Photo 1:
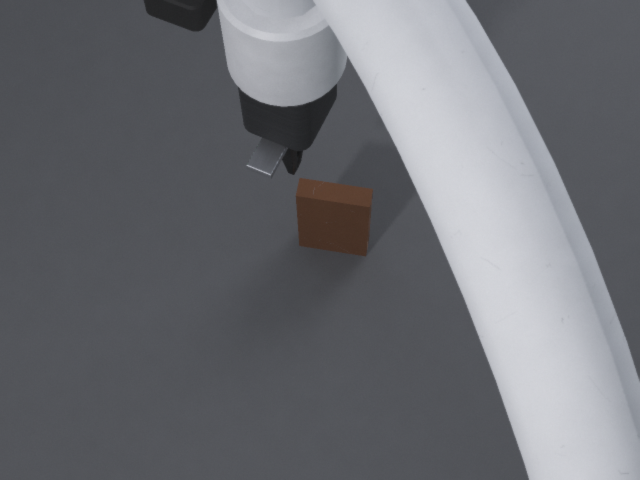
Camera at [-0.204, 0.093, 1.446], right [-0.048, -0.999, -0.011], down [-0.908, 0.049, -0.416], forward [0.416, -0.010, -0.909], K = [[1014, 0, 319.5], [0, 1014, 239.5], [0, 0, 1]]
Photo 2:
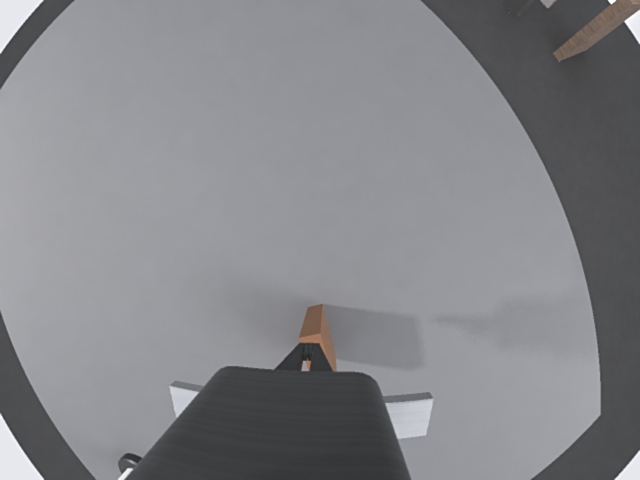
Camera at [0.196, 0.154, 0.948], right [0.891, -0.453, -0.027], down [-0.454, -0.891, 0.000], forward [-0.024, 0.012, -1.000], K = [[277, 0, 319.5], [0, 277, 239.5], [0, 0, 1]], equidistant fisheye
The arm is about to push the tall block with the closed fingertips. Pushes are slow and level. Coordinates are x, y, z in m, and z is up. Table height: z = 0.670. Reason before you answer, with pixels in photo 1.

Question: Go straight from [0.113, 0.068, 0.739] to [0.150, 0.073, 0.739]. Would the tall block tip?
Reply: Center of mass: [334, 218]
Path: [342, 246] to [333, 204]
The push is 0.069 m up, and the edge of the base is 0.009 m past the center of mass.
Tipping takes table friction over about 0.1, and most tables have more.
Answer: Yes.
